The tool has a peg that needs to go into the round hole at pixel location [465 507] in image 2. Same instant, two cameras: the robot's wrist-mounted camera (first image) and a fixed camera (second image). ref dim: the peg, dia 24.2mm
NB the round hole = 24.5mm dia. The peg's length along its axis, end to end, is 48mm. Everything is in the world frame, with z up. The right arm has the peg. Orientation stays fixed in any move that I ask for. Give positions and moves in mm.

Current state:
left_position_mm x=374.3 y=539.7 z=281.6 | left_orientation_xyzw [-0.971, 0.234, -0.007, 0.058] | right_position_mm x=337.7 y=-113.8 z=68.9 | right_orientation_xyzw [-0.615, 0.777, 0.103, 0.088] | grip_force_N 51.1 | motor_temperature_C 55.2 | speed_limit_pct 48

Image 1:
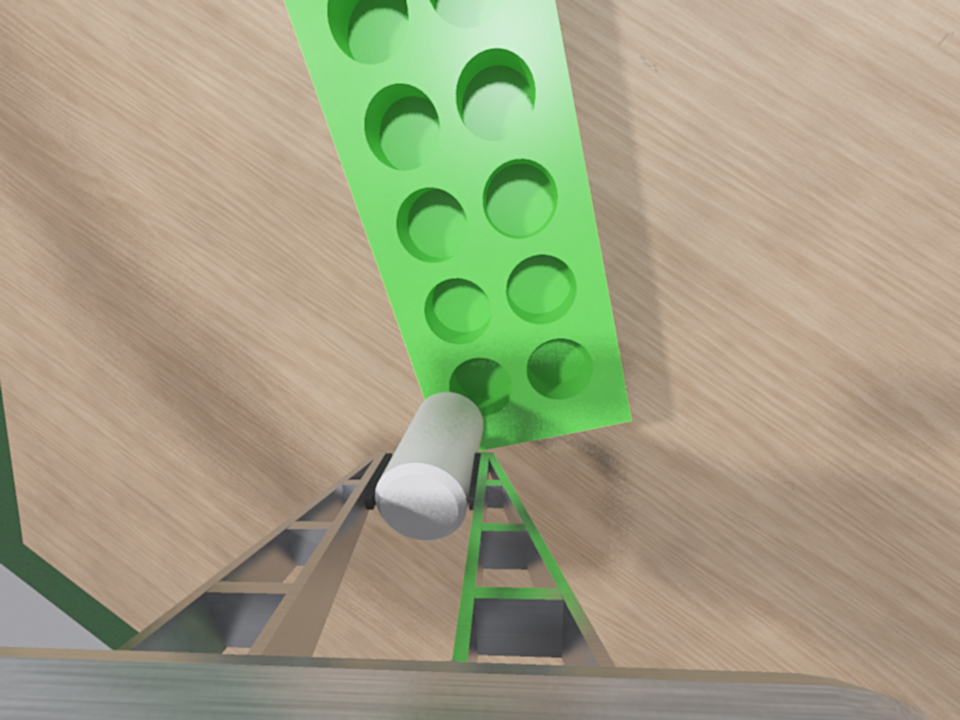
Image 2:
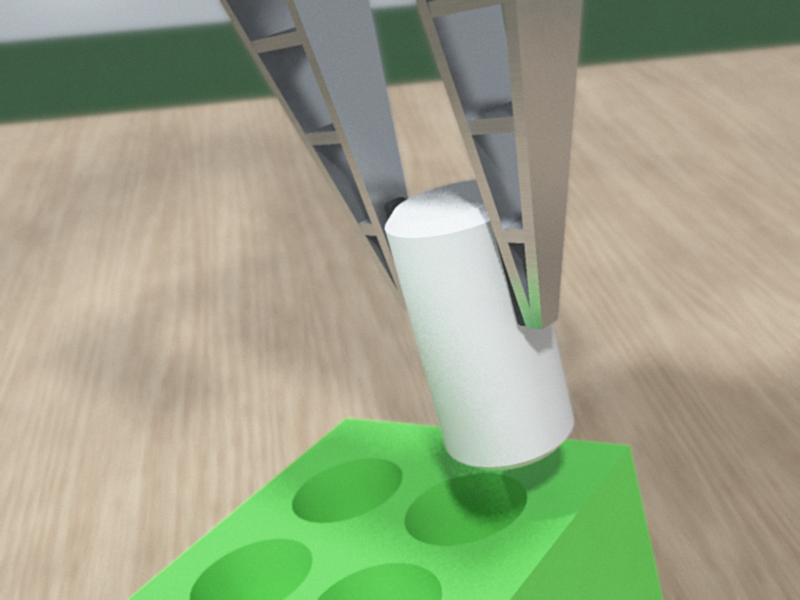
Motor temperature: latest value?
55.2 C
